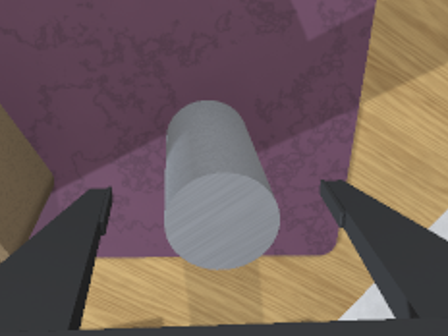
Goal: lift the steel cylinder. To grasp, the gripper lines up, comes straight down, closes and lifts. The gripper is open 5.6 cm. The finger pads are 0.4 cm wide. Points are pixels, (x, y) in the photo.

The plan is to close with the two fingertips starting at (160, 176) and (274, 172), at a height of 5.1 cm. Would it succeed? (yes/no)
yes
